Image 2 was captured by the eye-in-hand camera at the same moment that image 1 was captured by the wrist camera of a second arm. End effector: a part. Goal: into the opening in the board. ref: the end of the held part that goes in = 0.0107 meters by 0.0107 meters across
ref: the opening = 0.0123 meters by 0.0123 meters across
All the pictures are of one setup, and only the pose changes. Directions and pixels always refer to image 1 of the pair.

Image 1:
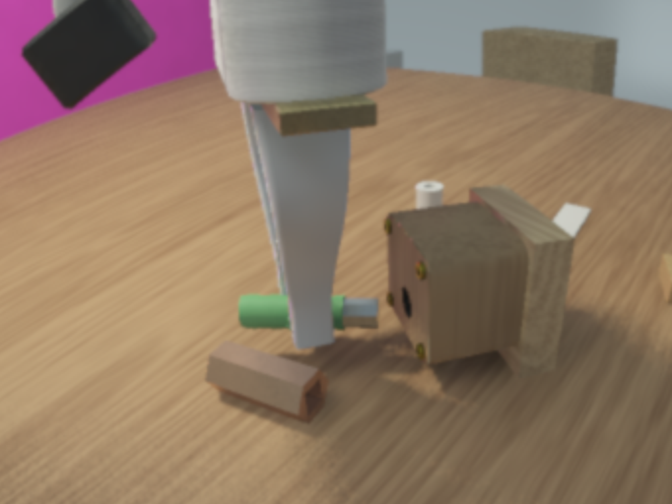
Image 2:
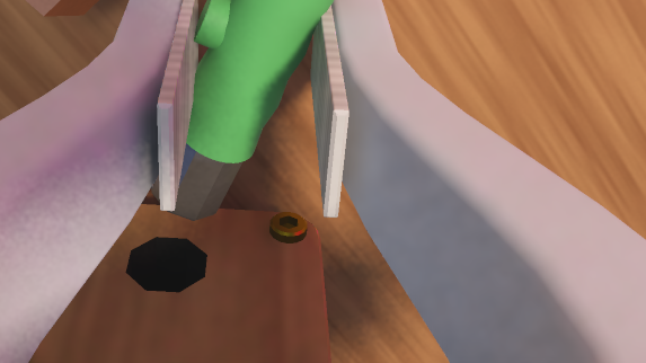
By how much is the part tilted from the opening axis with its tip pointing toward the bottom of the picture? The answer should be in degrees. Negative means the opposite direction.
11.6
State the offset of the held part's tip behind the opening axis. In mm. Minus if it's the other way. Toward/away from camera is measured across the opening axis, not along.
3.9
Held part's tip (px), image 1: (378, 313)
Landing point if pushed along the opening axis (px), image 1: (405, 308)
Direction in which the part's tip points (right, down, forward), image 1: [1.00, 0.03, -0.07]

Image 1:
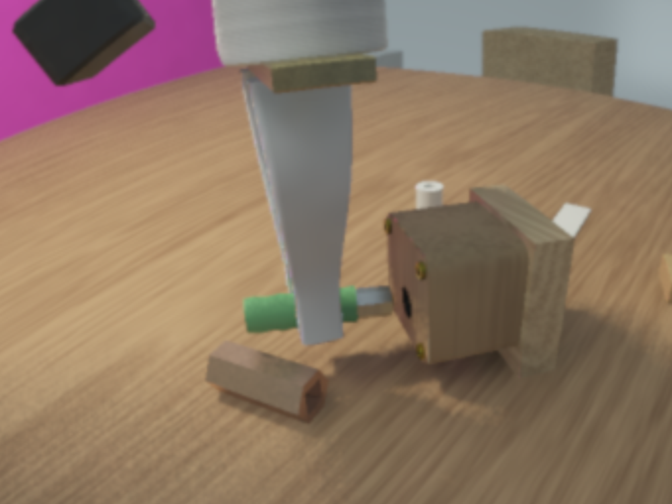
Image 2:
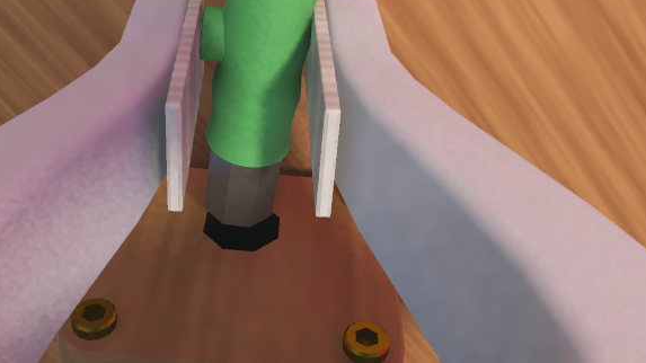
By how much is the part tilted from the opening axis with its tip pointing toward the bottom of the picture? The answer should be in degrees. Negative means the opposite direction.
4.3
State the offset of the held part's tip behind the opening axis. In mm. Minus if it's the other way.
-1.8
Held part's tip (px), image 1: (390, 300)
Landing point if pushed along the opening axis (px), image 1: (407, 297)
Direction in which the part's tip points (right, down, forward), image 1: [0.98, -0.12, 0.14]

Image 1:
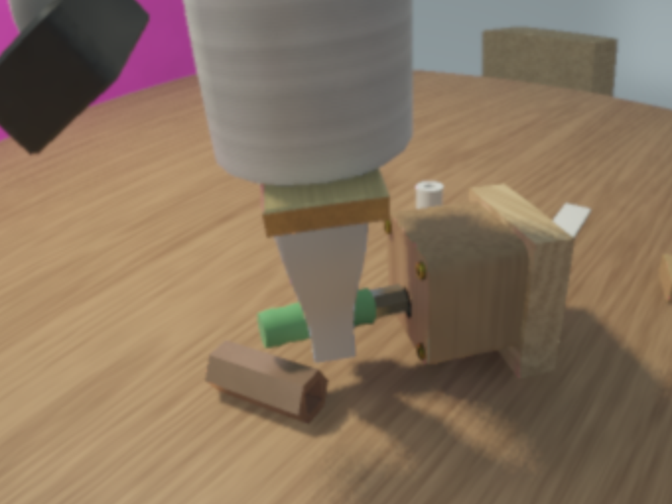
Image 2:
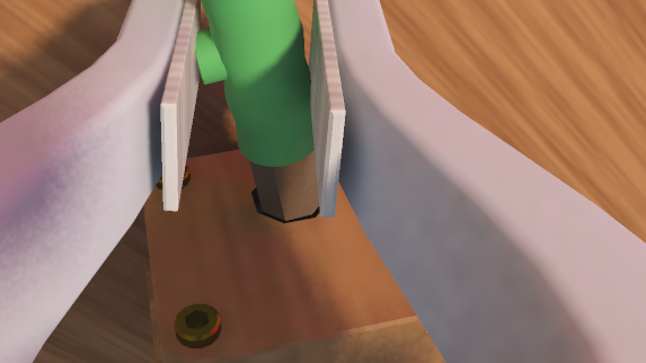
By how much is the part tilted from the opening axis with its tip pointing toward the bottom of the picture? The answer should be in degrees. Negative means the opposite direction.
-2.4
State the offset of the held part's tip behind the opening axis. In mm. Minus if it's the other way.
-1.3
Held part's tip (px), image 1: (401, 298)
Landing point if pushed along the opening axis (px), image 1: (406, 297)
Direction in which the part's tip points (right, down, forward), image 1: [0.91, -0.24, 0.33]

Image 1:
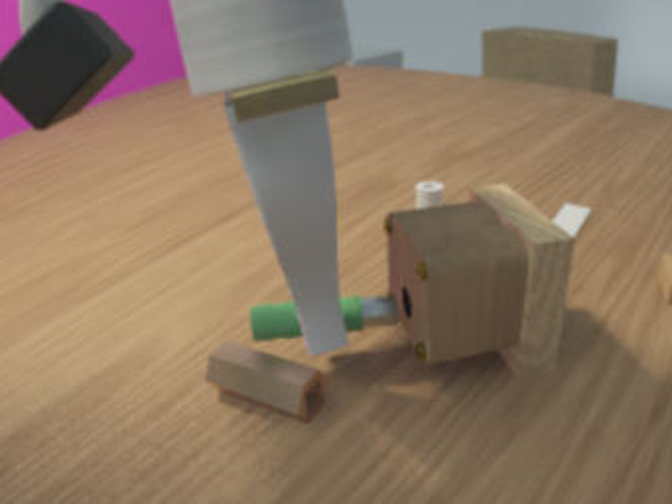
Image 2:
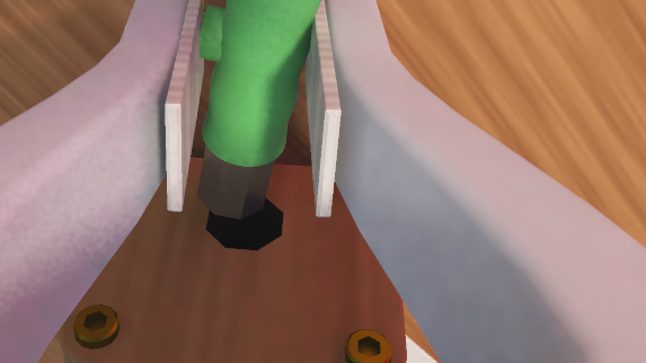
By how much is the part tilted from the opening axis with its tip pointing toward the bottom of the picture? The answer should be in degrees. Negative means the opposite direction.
5.3
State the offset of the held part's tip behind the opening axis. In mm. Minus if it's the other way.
-1.4
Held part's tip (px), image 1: (396, 310)
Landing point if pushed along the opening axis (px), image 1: (408, 308)
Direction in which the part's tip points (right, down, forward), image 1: [0.99, -0.10, 0.09]

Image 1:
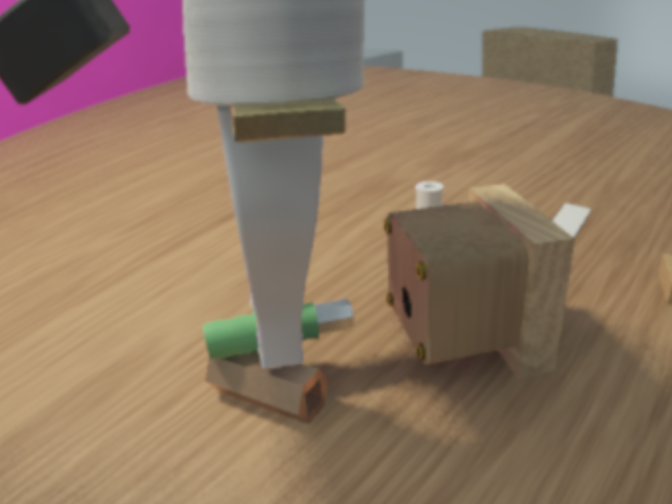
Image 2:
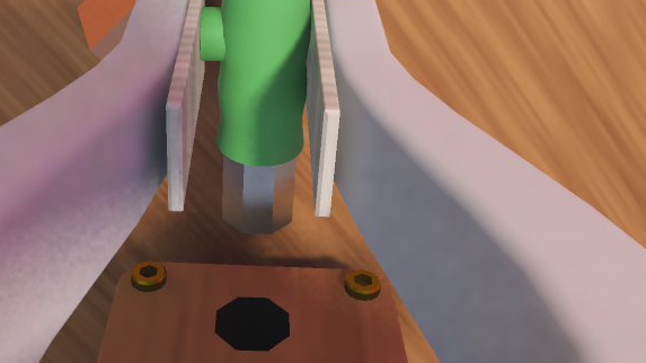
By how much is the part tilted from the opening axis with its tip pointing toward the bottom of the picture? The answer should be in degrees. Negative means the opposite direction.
-0.2
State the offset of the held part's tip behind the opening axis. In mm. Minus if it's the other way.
0.2
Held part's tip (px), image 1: (350, 313)
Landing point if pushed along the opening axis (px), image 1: (406, 303)
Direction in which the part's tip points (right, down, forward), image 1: [0.96, -0.20, 0.20]

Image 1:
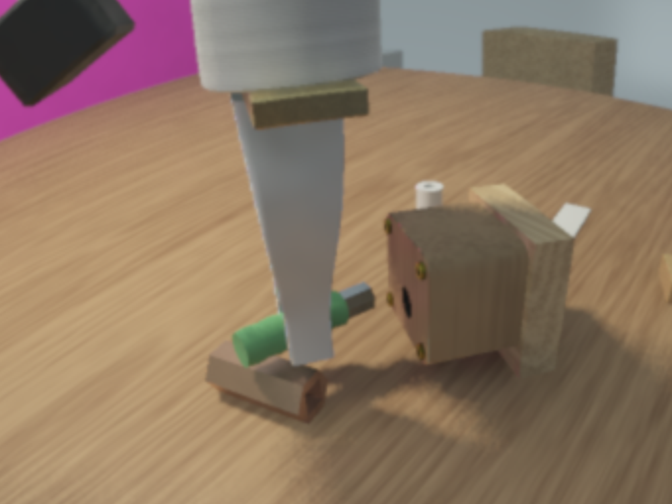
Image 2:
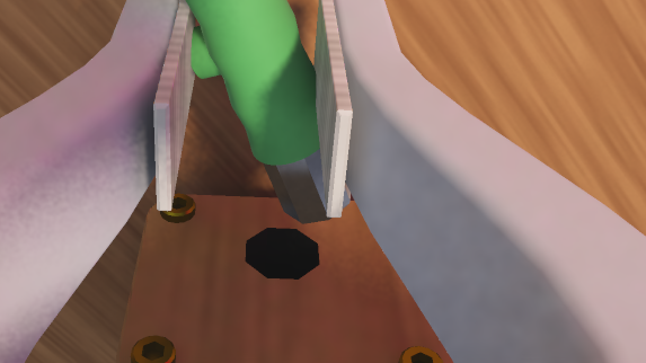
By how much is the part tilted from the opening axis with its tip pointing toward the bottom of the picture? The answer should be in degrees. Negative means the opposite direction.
-11.2
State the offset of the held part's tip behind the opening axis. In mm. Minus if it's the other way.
2.7
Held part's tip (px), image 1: (367, 295)
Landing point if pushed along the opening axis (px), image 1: (402, 289)
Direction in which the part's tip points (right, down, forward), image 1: [0.79, -0.39, 0.48]
